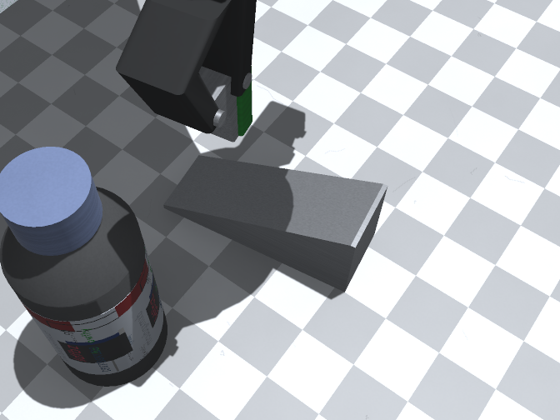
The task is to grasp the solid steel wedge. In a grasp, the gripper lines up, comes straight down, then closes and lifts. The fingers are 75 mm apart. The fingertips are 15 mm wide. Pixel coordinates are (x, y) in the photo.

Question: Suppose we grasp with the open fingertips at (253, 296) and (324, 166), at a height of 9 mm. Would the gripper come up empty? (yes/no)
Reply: no
